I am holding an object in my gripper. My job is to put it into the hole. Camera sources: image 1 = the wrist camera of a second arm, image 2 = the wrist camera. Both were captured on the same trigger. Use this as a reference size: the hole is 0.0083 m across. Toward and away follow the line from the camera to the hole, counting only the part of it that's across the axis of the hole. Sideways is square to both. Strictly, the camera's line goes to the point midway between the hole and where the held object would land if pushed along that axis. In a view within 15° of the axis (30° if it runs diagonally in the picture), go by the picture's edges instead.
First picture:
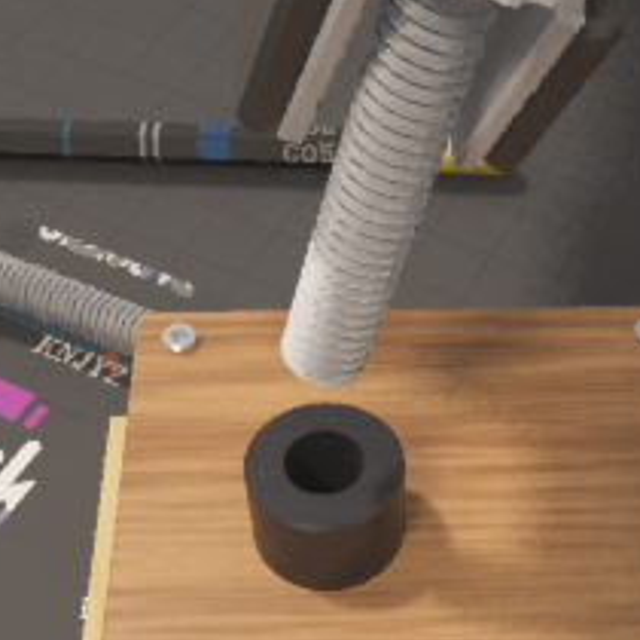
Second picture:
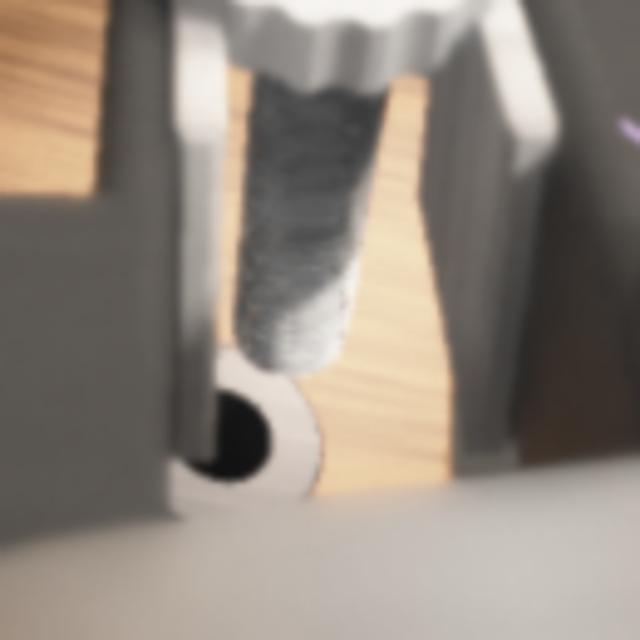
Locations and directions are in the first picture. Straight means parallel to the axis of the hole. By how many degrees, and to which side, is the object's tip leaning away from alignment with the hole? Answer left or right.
16.1 degrees, left

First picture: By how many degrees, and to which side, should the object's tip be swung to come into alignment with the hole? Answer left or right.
16.1 degrees, right

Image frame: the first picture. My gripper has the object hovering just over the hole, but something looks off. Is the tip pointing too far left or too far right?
Too far left.

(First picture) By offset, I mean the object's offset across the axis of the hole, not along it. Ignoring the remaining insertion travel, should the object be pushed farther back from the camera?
Yes.

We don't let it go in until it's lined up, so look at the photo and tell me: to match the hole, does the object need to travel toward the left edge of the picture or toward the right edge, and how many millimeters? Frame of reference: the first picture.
Toward the left edge, 0.6 mm

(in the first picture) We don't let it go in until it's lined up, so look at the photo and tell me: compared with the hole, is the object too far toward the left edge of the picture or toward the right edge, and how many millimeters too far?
Toward the right edge, 0.6 mm
